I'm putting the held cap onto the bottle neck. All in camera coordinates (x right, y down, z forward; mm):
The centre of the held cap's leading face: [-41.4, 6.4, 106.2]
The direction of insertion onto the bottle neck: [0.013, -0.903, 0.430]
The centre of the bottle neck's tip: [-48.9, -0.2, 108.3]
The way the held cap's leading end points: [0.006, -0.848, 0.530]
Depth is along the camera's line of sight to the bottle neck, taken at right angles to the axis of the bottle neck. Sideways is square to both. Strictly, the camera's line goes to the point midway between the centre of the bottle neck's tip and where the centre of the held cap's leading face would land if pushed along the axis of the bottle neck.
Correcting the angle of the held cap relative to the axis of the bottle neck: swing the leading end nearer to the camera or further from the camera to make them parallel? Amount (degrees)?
nearer, 6°
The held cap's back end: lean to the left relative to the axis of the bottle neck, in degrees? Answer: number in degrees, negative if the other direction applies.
+2
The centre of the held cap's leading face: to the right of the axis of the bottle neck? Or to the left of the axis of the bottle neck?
right
